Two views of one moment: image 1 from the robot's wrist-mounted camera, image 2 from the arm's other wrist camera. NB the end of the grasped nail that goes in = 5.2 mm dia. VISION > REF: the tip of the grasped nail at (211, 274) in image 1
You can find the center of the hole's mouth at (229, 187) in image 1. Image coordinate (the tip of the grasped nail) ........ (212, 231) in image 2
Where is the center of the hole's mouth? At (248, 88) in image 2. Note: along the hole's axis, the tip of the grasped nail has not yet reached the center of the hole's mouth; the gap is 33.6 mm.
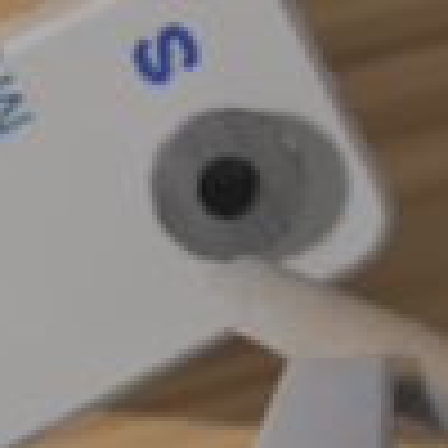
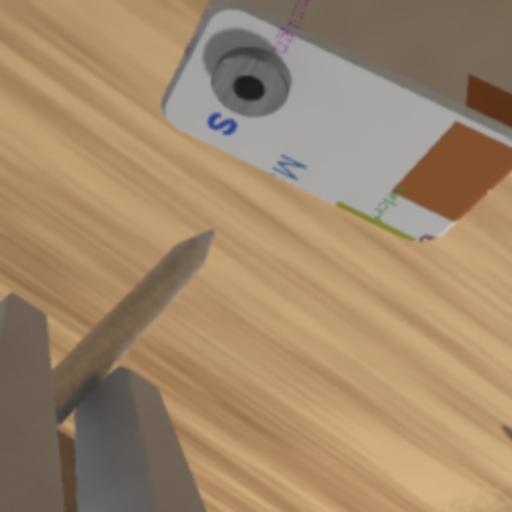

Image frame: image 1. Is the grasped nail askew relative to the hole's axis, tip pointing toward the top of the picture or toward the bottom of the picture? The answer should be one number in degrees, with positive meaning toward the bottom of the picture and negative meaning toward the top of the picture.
1
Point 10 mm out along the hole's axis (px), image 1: (233, 207)
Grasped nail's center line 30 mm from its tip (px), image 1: (389, 360)
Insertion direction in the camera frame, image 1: [-0.18, -0.06, 0.98]
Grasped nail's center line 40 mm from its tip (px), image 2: (59, 393)
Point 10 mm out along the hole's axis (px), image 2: (235, 123)
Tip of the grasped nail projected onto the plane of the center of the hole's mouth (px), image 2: (260, 96)
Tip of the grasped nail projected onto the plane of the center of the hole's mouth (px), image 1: (200, 194)
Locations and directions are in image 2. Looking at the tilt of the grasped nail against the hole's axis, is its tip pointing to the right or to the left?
Right
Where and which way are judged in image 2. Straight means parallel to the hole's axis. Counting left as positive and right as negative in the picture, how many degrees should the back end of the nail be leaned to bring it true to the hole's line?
-15°
